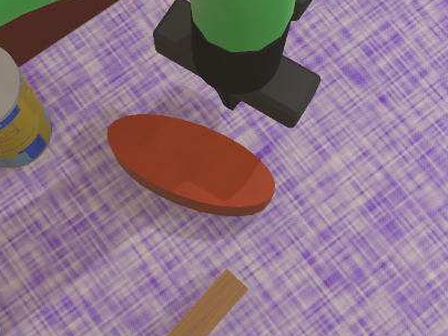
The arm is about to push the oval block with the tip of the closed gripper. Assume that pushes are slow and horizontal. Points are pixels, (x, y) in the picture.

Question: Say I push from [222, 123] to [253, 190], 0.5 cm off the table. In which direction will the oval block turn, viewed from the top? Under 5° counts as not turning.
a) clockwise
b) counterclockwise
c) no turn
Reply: a
